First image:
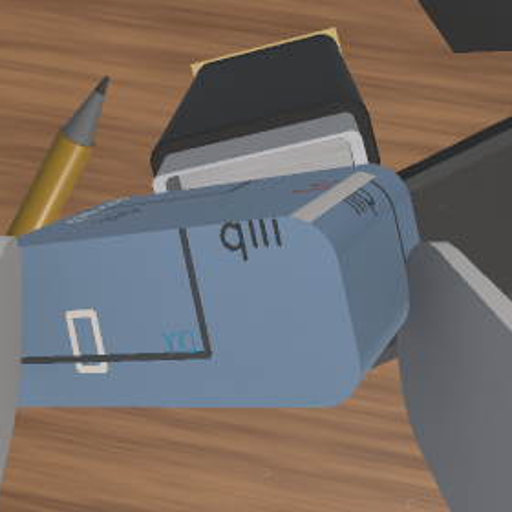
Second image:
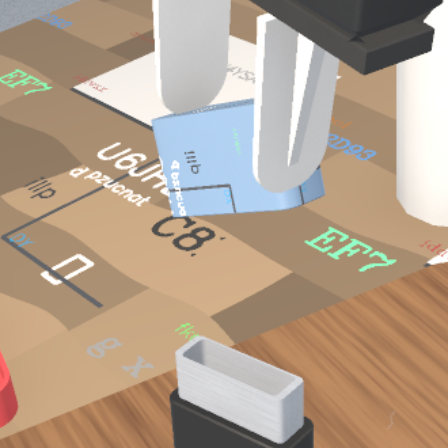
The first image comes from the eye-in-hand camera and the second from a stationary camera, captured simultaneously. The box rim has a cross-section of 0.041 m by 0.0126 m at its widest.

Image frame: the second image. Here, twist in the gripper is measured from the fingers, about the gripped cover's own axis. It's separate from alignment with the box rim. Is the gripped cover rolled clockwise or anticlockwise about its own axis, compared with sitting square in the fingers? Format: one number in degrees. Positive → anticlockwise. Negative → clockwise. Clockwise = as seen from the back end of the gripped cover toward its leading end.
15
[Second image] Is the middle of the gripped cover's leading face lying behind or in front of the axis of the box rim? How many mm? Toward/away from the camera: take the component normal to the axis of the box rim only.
4.8 mm behind
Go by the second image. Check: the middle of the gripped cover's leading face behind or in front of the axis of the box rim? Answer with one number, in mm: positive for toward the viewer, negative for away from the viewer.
-4.8
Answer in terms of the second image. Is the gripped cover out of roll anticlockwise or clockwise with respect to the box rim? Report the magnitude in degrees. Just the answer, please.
1° clockwise
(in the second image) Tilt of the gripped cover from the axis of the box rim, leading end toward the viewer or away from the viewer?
Toward
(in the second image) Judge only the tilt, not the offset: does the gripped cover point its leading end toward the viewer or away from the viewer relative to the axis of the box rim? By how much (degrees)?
19° toward
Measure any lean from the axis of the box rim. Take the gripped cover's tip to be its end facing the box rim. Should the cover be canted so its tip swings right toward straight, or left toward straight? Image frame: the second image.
Left
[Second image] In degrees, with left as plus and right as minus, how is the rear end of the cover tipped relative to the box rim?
+9°
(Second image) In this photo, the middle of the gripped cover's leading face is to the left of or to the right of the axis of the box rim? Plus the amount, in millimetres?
4.5 mm right
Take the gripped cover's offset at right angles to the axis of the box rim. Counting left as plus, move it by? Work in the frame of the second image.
4.5 mm
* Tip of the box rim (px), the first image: (261, 184)
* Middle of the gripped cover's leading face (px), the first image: (243, 250)
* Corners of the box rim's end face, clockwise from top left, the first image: (150, 177), (359, 128), (375, 192), (167, 238)
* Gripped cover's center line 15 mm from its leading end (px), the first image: (191, 283)
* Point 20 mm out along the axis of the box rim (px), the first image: (258, 218)
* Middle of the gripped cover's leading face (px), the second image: (246, 205)
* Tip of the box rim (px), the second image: (237, 366)
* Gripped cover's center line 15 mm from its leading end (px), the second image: (235, 153)
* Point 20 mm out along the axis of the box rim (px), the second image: (235, 311)
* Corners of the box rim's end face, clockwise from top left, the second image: (172, 353), (198, 334), (305, 379), (280, 401)
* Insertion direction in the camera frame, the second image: [0.07, 0.82, 0.56]
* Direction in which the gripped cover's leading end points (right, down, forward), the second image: [0.22, 0.94, 0.25]
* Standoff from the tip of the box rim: 52.0 mm
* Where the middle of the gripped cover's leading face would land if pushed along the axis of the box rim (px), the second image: (252, 356)
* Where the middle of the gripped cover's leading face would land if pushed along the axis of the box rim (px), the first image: (254, 151)
